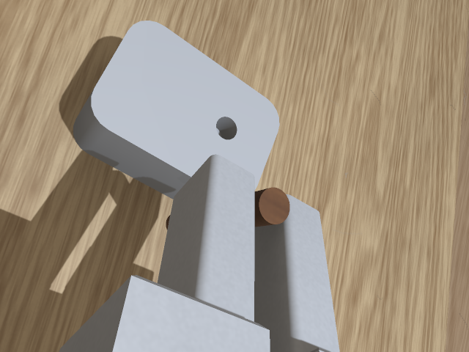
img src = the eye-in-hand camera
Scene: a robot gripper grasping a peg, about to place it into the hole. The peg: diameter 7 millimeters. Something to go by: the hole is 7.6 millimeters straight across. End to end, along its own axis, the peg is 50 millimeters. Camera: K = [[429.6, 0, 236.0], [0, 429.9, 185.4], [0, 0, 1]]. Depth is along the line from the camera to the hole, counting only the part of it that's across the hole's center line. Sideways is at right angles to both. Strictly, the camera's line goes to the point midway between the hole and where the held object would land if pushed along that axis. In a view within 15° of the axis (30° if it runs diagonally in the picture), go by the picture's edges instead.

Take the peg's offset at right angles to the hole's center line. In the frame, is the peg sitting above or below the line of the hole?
Below
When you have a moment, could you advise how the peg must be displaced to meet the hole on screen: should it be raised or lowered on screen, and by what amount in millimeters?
Raised, 21.3 mm
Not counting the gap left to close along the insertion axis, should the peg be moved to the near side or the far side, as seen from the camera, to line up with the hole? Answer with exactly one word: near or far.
far
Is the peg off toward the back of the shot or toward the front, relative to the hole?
Toward the front
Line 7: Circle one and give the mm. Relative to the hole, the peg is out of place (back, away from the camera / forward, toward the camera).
Forward, toward the camera, 28.6 mm
